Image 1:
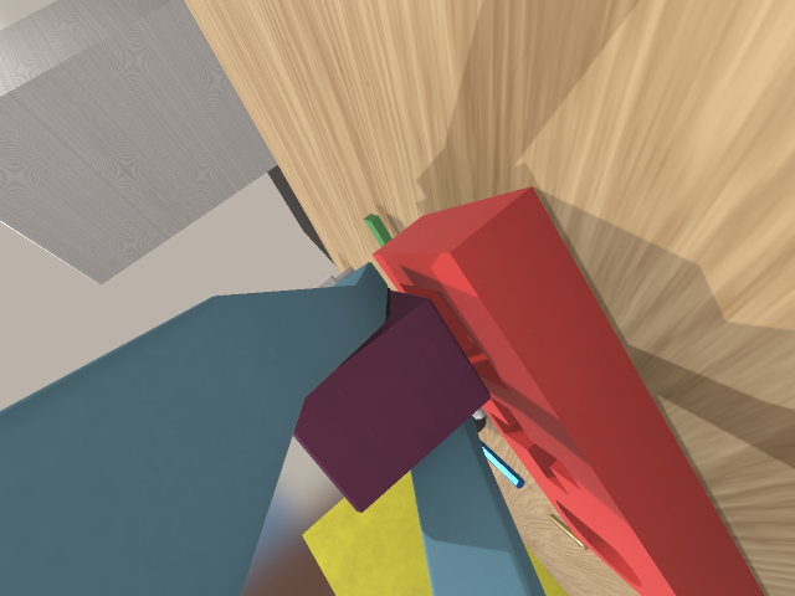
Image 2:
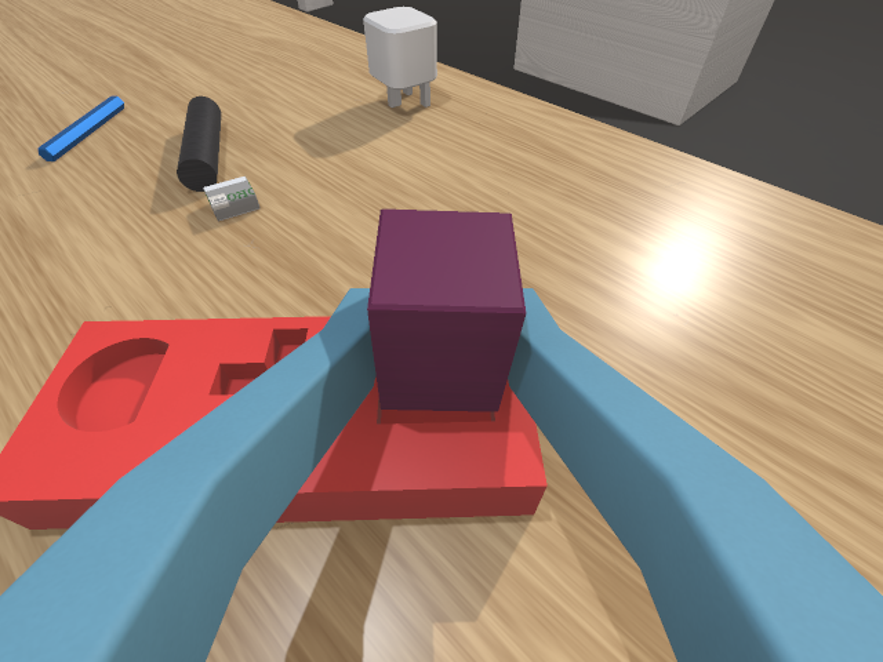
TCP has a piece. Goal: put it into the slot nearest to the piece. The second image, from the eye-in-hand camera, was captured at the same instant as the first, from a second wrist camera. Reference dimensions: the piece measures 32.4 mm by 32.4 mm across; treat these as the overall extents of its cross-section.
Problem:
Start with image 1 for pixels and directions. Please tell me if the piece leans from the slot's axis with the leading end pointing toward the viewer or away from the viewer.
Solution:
away
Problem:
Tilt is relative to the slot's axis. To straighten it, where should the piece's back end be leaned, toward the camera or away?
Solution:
It should be leaned away from the camera.
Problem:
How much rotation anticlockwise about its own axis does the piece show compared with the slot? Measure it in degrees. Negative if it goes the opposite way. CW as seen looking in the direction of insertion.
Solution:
-2
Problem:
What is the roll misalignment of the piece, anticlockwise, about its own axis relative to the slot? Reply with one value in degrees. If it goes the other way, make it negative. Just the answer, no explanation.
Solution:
-2
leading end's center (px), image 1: (435, 337)
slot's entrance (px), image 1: (449, 332)
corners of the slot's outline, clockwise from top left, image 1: (398, 283), (441, 291), (510, 392), (455, 361)
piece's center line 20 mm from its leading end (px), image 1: (380, 381)
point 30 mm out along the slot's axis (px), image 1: (368, 401)
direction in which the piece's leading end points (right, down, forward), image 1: [0.78, -0.59, 0.23]
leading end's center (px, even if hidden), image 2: (439, 363)
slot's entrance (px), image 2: (435, 373)
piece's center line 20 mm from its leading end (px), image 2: (442, 321)
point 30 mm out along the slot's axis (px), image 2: (433, 306)
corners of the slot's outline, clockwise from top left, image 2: (383, 333), (484, 330), (495, 421), (376, 424)
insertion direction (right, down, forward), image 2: [0.00, 0.65, 0.76]
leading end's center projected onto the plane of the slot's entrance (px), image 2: (439, 371)
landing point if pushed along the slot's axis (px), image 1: (445, 328)
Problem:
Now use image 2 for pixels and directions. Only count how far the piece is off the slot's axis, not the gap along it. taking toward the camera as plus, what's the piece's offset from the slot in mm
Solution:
-1 mm
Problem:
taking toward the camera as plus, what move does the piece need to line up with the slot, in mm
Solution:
+1 mm
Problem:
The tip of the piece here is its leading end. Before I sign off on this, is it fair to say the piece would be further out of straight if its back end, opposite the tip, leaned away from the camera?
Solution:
No
